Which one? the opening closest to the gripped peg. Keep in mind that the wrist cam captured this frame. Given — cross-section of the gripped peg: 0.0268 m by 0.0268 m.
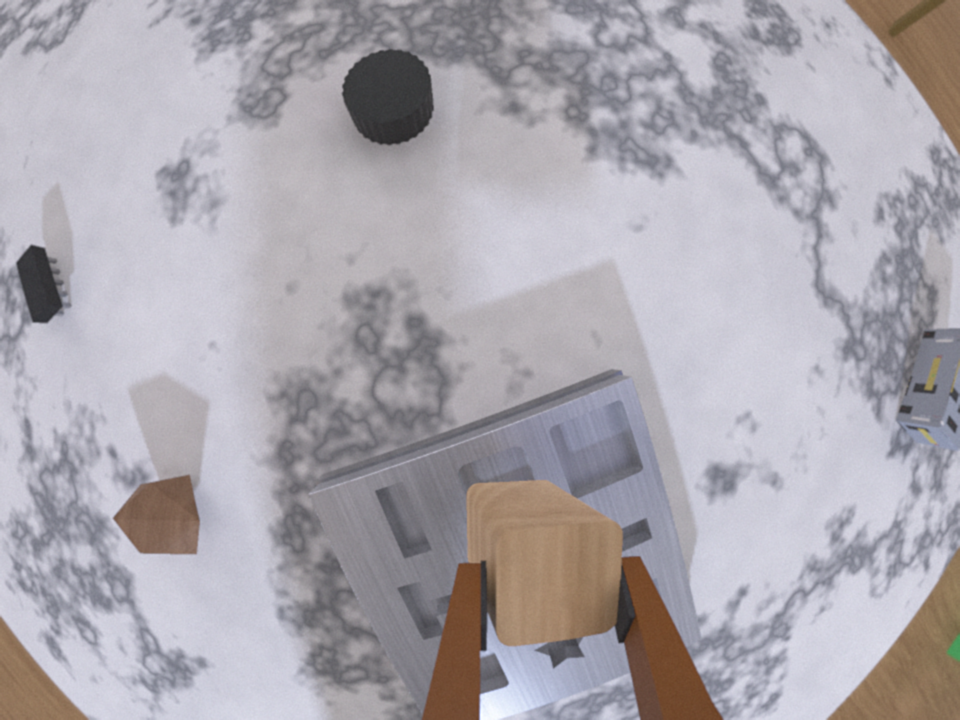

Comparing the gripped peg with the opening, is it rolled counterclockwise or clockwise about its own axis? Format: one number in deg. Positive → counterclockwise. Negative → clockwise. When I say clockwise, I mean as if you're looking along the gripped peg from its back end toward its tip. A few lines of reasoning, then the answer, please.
Across its tip, its midline runs from (467, 527) to (554, 521)
Matched to the opening, that would run from (469, 541) to (551, 507)
So it's rolled about 20° clockwise
=> -20
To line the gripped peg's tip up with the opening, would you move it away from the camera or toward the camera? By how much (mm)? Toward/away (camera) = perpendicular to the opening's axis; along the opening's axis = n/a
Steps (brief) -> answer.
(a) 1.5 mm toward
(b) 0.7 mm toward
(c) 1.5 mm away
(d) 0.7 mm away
Tip at (511, 524), opening at (501, 487)
Gap along the axis ≈ 44.5 mm
Pushed straight in, it lands at (499, 484)
Its miss has a component of 3.7 px toward the camera
Scale that way ≈ 2.42 px/mm
Offset = 3.7 / 2.42 = 1.5 mm
=> c
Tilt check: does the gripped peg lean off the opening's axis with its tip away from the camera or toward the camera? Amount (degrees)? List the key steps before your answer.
If it were straight, the gripped peg would be seen about 22° from end-on
It's seen about 20° from end-on
Its back end leans 22 - 20 = 2° toward the camera, so its tip points away from the camera
=> 2 degrees away
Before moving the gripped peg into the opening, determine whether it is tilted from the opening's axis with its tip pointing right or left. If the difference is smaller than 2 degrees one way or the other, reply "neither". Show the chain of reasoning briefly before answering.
Tip at (511, 524)
30 mm back along its center line: (537, 556)
If it were straight, that would be at (523, 567)
The difference has a component of 15.6 px right
At about 4.14 px/mm, that's 15.6 / 4.14 = 3.8 mm
Its back end leans asin(3.8 / 30) = 7° that way, so its tip points left
=> Left
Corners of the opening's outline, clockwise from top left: (455, 467), (522, 443), (545, 506), (479, 530)
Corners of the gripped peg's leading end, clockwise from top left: (466, 483), (554, 479), (553, 561), (467, 568)
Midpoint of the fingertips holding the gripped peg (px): (548, 573)
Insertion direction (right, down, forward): [-0.04, 0.00, 1.00]
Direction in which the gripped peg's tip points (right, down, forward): [-0.15, 0.08, 0.99]
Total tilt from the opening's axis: 8 degrees
